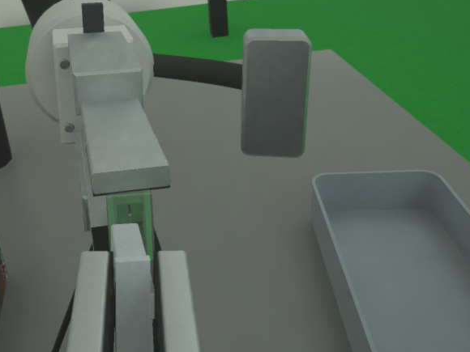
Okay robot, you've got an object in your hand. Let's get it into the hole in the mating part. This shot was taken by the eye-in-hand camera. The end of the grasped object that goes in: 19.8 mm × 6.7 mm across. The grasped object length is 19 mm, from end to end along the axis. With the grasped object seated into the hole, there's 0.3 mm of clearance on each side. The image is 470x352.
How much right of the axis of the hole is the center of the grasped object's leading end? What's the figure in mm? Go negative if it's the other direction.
-2.3
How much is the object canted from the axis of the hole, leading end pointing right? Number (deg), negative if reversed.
-3
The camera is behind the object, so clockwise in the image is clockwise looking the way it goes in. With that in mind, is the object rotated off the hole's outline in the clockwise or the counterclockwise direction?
It's rotated off in the clockwise direction.
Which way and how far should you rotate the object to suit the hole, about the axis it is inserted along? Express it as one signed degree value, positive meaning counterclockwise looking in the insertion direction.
+3°
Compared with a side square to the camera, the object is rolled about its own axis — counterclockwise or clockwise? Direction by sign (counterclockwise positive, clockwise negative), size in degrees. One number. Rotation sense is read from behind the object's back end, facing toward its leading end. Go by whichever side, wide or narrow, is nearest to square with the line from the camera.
-9
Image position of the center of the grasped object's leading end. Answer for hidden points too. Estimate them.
[124, 261]
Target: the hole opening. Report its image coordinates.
[131, 239]
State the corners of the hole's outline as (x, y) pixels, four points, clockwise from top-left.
[115, 204], [143, 202], [147, 272], [120, 275]
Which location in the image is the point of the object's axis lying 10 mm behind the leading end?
[128, 283]
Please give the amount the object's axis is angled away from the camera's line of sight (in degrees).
29°
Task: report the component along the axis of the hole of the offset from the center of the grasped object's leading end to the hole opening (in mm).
11.4 mm
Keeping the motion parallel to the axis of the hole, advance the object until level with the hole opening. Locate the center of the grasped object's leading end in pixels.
[123, 239]
